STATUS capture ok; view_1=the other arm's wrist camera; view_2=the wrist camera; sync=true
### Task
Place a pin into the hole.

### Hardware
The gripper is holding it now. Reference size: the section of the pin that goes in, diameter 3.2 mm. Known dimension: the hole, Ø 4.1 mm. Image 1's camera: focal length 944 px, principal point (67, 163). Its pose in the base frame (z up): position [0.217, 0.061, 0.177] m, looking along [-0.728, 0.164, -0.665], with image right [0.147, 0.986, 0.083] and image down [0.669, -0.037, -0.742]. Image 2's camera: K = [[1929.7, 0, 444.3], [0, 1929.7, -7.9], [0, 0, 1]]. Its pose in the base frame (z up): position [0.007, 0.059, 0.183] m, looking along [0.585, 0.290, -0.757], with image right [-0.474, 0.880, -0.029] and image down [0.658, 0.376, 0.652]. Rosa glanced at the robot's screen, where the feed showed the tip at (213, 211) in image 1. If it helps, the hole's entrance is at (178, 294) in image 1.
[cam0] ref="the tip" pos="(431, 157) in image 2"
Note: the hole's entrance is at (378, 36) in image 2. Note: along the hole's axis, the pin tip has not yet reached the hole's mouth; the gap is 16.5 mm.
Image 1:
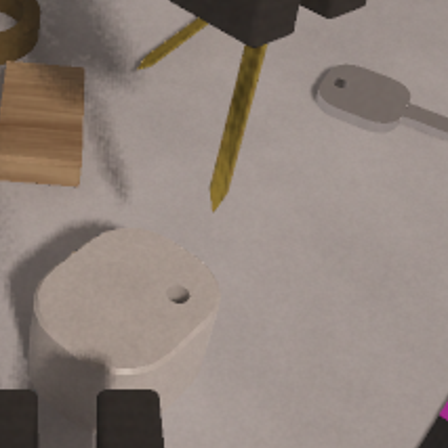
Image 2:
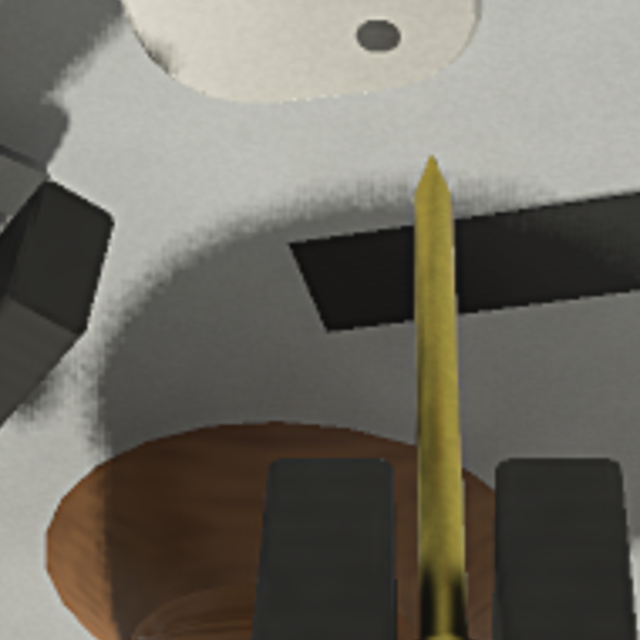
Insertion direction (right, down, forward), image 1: [-0.08, 0.74, 0.67]
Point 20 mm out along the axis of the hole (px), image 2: (364, 196)
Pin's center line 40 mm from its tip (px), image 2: (441, 560)
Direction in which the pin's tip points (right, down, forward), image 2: [-0.02, -0.62, 0.78]
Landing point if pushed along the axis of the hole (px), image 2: (437, 27)
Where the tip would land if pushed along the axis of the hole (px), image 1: (196, 276)

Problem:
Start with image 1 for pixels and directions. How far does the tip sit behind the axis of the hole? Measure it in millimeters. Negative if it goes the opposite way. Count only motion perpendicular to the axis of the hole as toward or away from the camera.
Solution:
5.1

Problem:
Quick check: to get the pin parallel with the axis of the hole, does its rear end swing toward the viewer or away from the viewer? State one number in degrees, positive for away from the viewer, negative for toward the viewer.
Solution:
-4

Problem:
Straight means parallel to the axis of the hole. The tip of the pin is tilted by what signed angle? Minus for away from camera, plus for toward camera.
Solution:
+4°
